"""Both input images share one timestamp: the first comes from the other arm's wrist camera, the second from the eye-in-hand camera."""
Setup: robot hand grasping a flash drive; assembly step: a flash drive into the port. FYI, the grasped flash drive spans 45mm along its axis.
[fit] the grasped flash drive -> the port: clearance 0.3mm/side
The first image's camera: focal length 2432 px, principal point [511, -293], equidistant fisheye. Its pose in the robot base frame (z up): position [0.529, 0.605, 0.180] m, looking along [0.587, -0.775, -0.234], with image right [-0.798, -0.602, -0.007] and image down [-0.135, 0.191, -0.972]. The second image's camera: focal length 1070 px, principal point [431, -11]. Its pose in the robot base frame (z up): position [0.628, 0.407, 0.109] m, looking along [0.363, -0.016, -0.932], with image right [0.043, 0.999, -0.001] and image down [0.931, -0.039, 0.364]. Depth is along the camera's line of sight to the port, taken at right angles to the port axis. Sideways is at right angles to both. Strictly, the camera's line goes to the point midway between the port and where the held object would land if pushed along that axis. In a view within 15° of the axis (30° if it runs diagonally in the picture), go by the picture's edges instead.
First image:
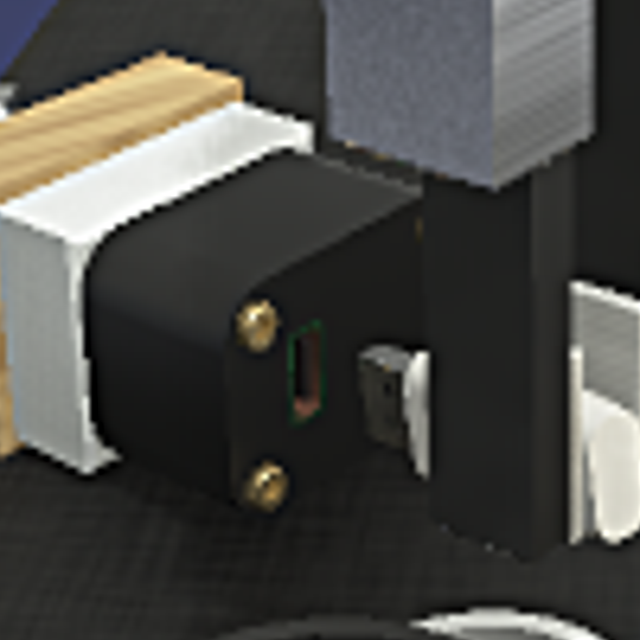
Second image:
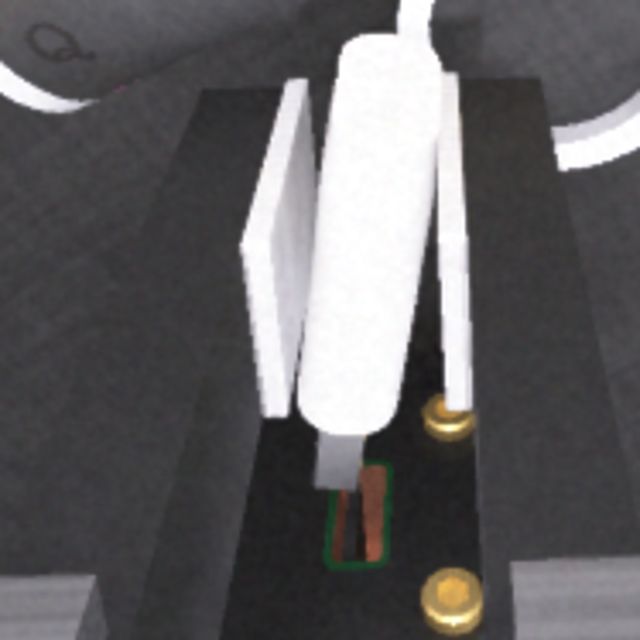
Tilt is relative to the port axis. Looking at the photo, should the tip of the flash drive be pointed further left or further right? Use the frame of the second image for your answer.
It should be pointed further right.
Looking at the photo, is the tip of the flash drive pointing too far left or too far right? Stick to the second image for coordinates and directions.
It's pointing too far left.
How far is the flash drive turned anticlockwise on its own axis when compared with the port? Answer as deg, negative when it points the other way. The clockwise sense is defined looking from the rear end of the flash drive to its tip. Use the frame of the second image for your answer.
0
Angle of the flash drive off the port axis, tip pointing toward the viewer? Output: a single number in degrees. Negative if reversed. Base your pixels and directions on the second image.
-10
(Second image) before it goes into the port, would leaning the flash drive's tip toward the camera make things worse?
no
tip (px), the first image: [375, 390]
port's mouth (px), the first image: [307, 373]
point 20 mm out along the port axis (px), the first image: [424, 419]
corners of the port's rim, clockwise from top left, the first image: [292, 339], [317, 325], [321, 407], [296, 422]
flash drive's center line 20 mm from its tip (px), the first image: [477, 427]
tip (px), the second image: [339, 438]
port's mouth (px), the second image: [359, 511]
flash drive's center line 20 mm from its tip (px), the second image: [358, 301]
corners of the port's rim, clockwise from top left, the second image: [340, 467], [385, 465], [380, 561], [331, 562]
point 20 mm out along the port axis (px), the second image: [346, 363]
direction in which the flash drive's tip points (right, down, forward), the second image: [-0.13, 0.86, 0.50]
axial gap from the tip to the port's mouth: 10.7 mm
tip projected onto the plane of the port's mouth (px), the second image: [346, 516]
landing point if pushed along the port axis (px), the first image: [313, 366]
